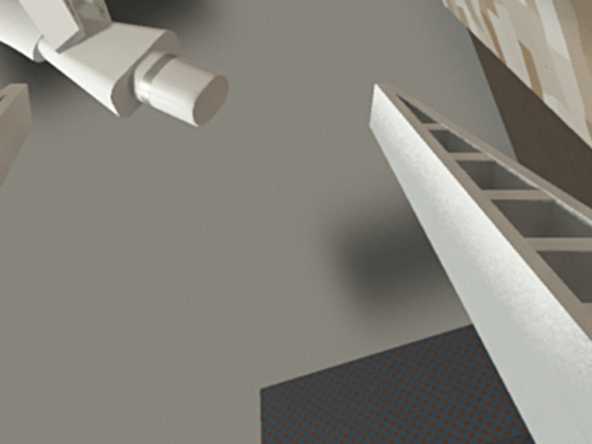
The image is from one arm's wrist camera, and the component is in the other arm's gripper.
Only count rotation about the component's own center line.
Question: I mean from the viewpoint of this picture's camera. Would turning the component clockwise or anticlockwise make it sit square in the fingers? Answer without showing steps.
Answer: anticlockwise
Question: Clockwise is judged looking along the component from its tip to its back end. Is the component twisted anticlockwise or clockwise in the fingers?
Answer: clockwise
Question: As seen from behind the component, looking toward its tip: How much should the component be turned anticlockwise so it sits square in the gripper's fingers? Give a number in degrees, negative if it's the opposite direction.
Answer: -20.6
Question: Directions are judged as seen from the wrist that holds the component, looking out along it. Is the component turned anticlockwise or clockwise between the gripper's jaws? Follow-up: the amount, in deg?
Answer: anticlockwise, 20.6 degrees
